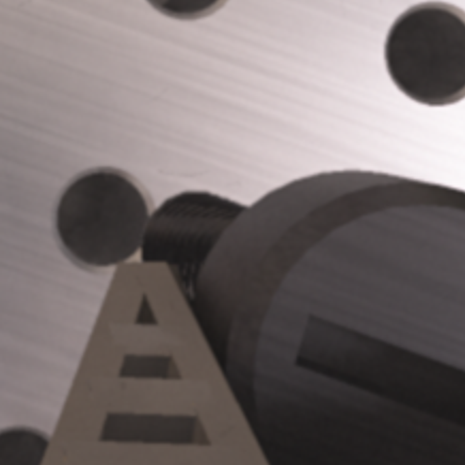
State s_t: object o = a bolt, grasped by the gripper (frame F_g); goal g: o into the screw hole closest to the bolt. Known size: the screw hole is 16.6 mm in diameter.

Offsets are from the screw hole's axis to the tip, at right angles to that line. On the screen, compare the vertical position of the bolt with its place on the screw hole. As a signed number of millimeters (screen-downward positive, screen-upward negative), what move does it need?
+4.2 mm
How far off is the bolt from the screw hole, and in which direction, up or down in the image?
4.2 mm up
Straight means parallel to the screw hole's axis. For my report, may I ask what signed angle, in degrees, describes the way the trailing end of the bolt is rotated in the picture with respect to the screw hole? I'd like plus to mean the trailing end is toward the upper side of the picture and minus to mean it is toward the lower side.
+3°
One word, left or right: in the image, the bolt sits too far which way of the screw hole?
right
